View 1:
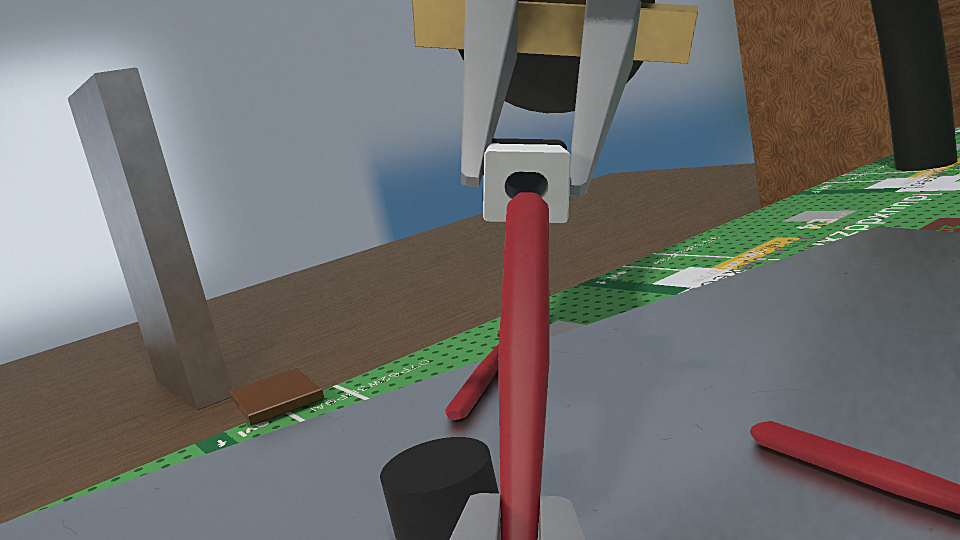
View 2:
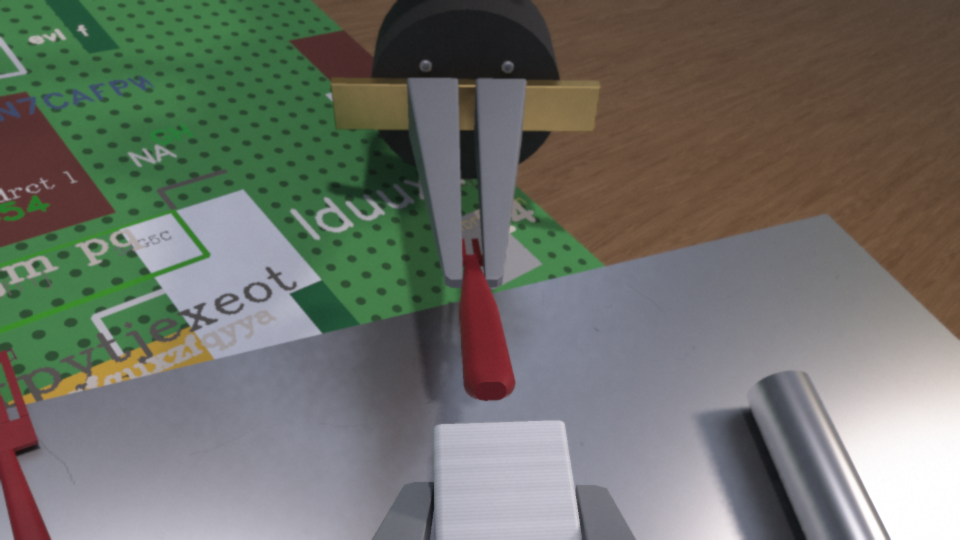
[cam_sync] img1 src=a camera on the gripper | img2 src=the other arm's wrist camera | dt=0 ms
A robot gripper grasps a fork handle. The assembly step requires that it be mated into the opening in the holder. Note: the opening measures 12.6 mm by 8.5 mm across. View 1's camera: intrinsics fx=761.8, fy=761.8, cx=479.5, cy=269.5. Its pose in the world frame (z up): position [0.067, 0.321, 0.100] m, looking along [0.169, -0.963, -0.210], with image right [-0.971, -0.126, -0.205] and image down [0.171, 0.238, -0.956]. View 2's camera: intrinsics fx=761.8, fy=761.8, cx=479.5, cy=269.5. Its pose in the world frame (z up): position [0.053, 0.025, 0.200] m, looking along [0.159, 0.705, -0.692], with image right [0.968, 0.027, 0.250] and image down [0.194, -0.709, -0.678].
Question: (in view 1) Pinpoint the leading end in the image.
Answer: x=527, y=198
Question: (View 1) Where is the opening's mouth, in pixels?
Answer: x=526, y=186
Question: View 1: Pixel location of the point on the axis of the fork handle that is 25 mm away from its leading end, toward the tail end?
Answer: x=526, y=263
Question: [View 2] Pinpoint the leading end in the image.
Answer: x=490, y=391
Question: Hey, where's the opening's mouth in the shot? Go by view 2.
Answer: x=496, y=449
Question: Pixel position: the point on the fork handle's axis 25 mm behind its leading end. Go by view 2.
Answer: x=484, y=349
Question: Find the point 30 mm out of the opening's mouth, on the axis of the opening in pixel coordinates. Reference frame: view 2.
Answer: x=487, y=328
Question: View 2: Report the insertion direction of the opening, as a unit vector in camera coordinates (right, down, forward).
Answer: [0.06, 0.73, -0.68]
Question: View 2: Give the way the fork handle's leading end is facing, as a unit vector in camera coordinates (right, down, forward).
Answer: [0.05, 0.25, -0.97]
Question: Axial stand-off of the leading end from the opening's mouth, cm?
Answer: 1.46 cm
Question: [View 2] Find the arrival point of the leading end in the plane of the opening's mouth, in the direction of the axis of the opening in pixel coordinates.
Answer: x=495, y=453
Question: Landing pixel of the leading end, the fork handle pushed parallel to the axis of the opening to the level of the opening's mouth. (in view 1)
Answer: x=526, y=192
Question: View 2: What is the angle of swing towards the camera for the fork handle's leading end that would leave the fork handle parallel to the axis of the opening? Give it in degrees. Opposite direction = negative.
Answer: -33
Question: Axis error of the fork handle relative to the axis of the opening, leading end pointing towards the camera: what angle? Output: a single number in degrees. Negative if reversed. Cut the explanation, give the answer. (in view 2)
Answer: +33
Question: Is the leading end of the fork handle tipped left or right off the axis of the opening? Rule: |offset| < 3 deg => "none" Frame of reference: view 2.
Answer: none
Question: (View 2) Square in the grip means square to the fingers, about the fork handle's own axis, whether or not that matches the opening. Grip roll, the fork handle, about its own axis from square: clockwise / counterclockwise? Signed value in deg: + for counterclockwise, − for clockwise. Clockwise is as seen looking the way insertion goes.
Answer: -1
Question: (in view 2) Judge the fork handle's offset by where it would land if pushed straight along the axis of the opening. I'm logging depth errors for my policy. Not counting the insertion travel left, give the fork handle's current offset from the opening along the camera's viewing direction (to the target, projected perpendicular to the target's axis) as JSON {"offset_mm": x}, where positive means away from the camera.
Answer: {"offset_mm": 1.7}
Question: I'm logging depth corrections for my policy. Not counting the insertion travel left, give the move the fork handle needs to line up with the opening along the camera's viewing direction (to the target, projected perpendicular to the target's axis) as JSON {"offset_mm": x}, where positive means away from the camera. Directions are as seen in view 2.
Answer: {"offset_mm": -1.7}
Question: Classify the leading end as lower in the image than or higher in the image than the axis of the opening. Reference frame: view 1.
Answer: lower
